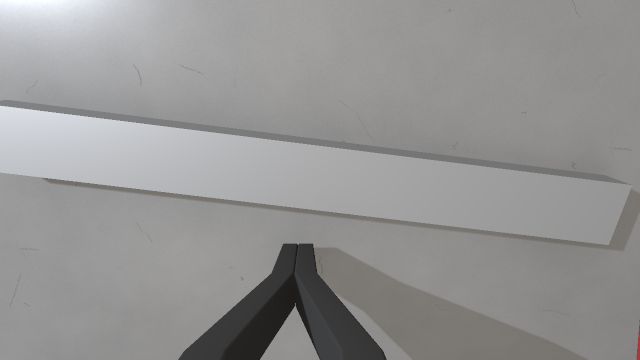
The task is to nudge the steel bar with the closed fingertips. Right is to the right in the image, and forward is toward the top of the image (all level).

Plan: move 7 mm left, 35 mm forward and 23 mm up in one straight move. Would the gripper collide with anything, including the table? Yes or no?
No
